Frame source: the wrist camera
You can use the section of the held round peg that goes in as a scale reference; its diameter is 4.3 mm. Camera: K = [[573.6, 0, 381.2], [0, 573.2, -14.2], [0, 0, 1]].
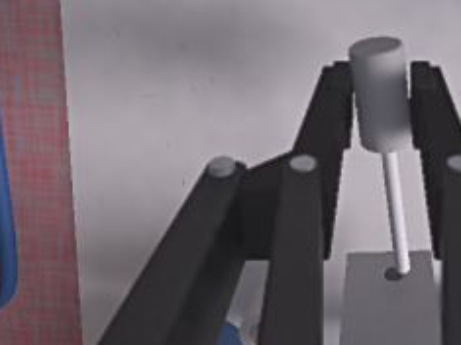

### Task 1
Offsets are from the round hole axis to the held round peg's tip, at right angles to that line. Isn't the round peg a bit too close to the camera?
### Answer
Yes

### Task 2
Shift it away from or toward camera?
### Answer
Away

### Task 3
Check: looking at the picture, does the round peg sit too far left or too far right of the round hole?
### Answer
Too far right

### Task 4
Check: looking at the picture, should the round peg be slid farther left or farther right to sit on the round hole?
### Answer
Farther left

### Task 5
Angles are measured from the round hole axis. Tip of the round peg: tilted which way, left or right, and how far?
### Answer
4° to the right
